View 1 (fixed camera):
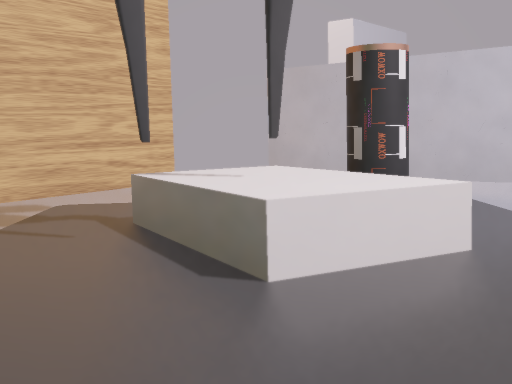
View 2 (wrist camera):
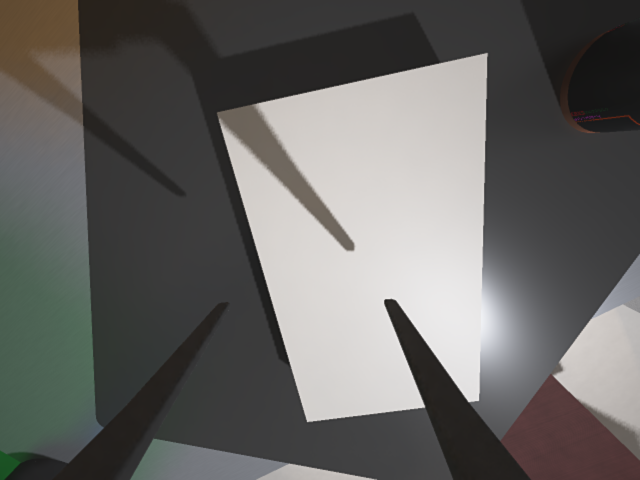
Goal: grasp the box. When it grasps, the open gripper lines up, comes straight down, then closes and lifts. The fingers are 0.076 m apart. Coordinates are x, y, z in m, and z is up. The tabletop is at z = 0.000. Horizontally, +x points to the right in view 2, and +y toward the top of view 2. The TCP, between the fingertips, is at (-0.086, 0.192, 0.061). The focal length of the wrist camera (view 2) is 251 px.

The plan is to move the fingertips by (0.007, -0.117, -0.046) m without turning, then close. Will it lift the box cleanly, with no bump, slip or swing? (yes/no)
no

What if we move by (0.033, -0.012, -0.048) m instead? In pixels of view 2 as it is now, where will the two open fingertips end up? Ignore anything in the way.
(303, 281) and (414, 278)

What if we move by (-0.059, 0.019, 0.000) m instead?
(100, 270) and (260, 266)
